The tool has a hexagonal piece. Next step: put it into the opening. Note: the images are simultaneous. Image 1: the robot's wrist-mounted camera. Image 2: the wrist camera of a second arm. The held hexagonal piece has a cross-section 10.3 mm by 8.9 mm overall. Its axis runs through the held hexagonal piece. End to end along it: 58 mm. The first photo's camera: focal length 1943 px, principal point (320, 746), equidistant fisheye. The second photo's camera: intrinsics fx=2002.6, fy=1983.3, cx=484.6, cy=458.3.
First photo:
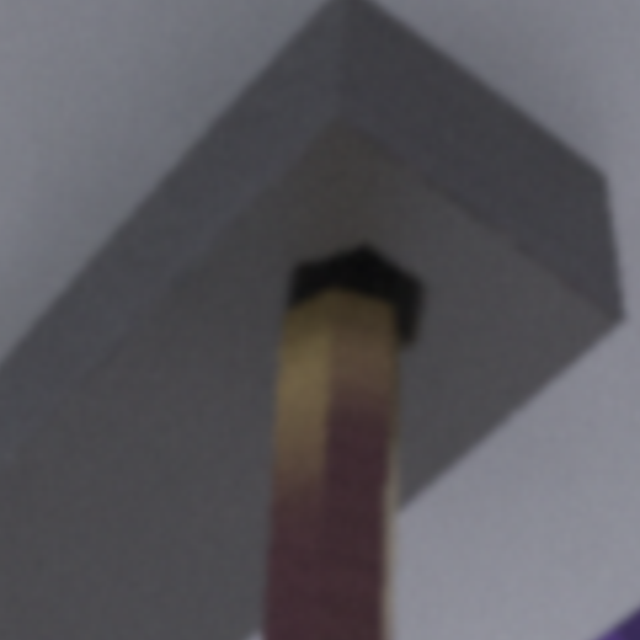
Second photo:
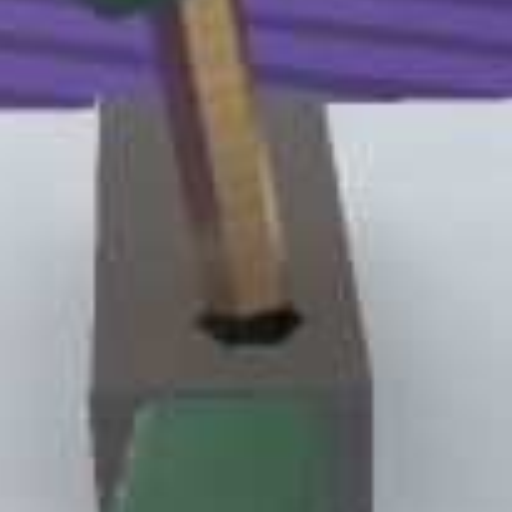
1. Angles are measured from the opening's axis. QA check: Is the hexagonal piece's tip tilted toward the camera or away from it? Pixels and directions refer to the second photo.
The tip is tilted 10° toward the camera.
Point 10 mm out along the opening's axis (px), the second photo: (247, 242)
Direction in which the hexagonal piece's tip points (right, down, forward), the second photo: [0.11, 0.88, 0.45]
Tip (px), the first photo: (342, 325)
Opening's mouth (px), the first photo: (355, 306)

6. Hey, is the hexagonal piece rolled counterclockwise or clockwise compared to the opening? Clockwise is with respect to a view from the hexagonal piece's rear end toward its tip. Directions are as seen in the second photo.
Counterclockwise

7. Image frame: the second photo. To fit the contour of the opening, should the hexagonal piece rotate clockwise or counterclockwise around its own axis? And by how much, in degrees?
Clockwise, 18°
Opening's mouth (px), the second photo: (250, 318)
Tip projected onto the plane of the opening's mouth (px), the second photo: (249, 311)
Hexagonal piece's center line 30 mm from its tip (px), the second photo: (202, 50)
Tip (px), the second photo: (249, 304)
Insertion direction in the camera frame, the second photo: [-0.04, 0.81, 0.58]

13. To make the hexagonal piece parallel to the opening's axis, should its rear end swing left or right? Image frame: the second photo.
Right
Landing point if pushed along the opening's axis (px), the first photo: (343, 317)

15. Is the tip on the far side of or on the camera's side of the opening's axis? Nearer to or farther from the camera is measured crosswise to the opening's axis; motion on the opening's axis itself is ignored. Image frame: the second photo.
Far side

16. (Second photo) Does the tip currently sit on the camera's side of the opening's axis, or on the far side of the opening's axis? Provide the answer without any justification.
Far side
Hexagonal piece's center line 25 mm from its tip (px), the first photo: (331, 580)
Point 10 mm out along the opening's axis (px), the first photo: (351, 382)
